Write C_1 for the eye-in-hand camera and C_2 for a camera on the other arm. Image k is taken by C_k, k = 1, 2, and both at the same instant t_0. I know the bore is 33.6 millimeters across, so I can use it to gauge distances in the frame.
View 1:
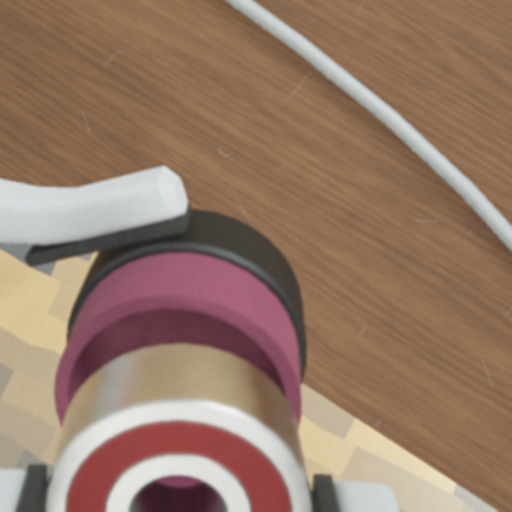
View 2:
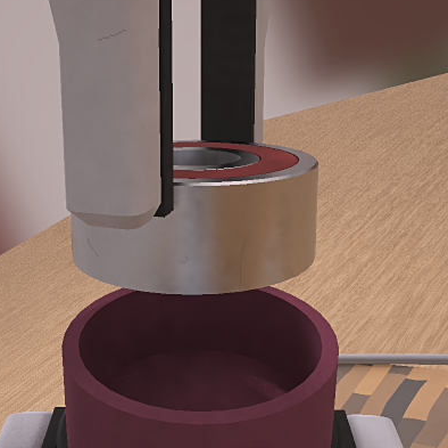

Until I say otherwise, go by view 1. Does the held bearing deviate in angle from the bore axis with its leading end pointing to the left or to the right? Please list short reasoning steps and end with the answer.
Leading end at (180,449)
10 mm back along its center line: (178,500)
If it were straight, that would be at (172,502)
The difference has a component of 6.0 px to the right
At about 7.97 px/mm, that's 6.0 / 7.97 = 0.8 mm
Its tail end leans asin(0.8 / 10) = 5° that way, so its leading end points to the left
So: left
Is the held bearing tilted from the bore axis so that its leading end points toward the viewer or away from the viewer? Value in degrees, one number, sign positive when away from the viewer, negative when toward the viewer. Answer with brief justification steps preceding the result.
If it were straight, the held bearing would be seen about 40° from end-on
It's seen about 37° from end-on
Its tail end leans 40 - 37 = 3° toward the viewer, so its leading end points away from the viewer
So: 3
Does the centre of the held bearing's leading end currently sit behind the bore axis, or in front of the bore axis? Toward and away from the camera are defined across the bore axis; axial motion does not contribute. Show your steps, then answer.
View 1: leading end at (180,449), bore at (175,404)
View 2: leading end at (194,248), bore at (200,334)
Let g be the gap along the axis, d the offset away from view 1's camera, and s the offset to the right in view 1
s ≈ 1.6 mm
In view 1 it looks 5.7 mm out along the axis: 0.6 g + 0.8 d - 0.01 s = 5.7
In view 2 it looks 11.4 mm out along the axis: 0.86 g - 0.21 d + 0.46 s = 11.4
Solving: g = 12.0 mm, d = -1.8 mm
So: in front
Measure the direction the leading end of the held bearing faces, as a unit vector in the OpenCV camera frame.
[0.03, -0.31, 0.95]
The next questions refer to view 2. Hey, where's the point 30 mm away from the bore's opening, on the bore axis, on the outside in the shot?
(202,123)
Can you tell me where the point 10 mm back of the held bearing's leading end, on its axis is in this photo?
(193,177)
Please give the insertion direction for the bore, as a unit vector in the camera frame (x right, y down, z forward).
[-0.01, 0.96, 0.28]
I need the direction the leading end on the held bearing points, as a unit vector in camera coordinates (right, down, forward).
[0.00, 0.98, 0.20]
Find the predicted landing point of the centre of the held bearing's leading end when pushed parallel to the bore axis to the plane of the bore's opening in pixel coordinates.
(193,326)
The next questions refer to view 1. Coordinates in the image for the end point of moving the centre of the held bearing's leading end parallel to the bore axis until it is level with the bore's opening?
(187,396)
